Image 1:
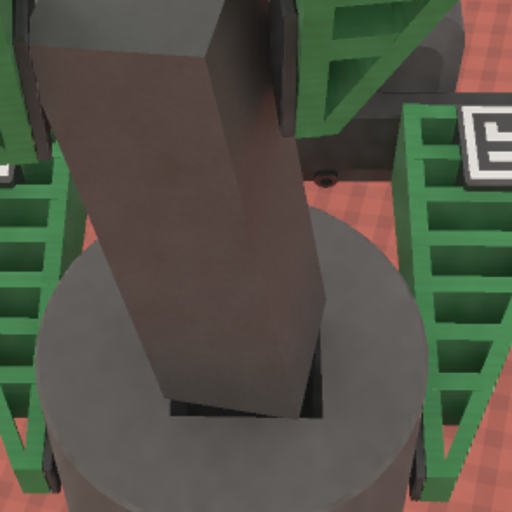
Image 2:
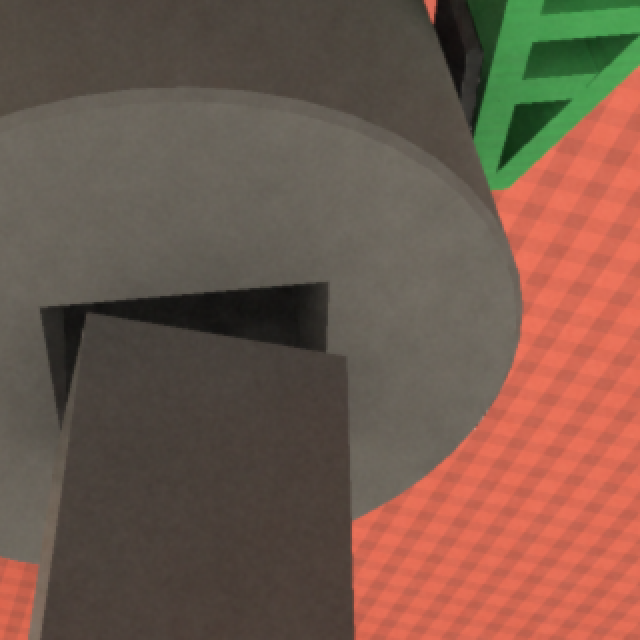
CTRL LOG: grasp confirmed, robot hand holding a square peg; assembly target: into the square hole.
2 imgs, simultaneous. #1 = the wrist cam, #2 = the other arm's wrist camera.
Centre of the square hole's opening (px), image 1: (246, 350)
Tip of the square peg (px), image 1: (246, 348)
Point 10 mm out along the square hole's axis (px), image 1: (246, 310)
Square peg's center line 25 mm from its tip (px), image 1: (215, 243)
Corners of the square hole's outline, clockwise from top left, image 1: (177, 288), (318, 289), (323, 418), (169, 416)
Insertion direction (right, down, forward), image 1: [0.04, 0.68, 0.73]
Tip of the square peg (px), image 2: (192, 411)
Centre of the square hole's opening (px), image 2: (190, 385)
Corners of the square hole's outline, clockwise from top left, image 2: (39, 307), (329, 281), (322, 452), (68, 476)
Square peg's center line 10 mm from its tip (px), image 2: (184, 528)
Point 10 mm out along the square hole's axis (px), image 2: (202, 497)
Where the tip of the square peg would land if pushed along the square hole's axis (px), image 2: (190, 391)
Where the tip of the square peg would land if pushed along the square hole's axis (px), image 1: (246, 355)

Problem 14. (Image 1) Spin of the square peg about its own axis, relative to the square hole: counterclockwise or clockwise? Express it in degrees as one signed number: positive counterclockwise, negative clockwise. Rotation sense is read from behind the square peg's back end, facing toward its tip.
-13

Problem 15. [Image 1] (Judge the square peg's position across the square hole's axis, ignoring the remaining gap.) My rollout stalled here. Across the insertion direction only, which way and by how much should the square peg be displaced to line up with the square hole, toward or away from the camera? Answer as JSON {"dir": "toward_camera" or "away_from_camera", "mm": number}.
{"dir": "away_from_camera", "mm": 1}

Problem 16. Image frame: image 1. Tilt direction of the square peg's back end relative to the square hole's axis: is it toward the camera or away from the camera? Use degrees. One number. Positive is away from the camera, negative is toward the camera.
-1

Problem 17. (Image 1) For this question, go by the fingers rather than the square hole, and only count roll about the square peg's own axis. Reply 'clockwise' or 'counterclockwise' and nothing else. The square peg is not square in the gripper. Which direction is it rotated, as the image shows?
clockwise

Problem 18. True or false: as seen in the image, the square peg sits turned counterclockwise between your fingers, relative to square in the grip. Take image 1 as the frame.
False

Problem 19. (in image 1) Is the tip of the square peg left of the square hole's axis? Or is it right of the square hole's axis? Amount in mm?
0 mm

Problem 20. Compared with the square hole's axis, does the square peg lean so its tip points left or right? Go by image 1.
Right

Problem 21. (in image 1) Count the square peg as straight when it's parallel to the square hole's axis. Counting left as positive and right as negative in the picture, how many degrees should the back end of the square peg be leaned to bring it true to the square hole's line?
-8°

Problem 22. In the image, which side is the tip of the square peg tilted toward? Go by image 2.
Right

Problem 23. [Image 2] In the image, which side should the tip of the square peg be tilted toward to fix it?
Left

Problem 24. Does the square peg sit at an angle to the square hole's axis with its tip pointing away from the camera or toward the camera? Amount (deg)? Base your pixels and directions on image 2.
1° toward

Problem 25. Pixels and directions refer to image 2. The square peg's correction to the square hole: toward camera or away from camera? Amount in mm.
Toward camera, 1 mm.
